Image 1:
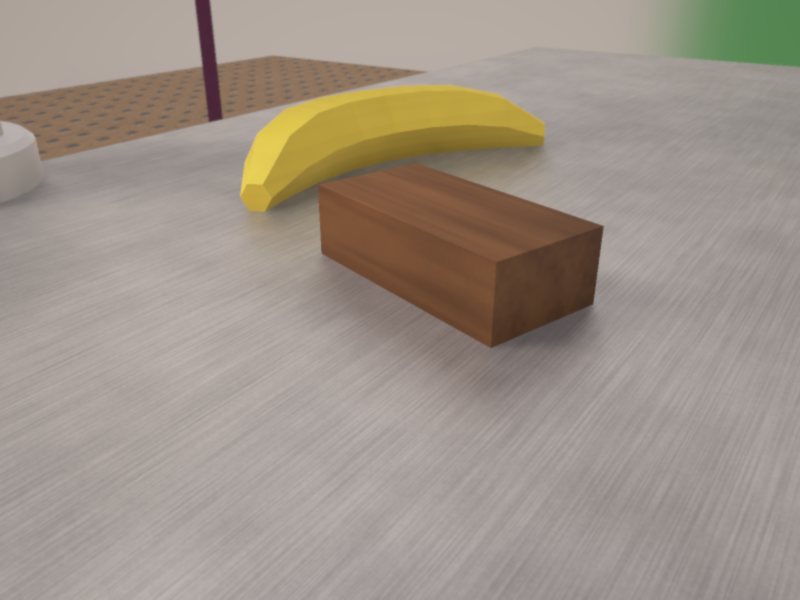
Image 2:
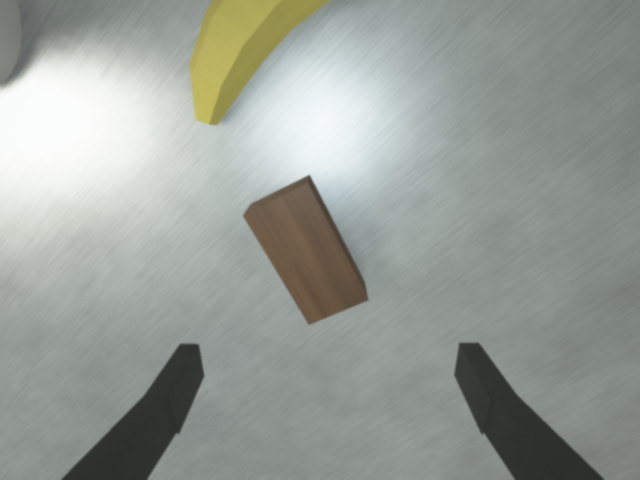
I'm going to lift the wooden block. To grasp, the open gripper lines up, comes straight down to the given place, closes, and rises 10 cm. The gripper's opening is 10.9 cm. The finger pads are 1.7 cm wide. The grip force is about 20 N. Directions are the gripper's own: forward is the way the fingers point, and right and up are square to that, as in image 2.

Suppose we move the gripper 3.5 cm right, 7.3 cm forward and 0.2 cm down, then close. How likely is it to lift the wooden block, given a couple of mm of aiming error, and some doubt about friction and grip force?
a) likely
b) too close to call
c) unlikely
c

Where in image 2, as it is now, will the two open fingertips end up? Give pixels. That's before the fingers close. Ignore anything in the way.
(296, 282) and (473, 280)
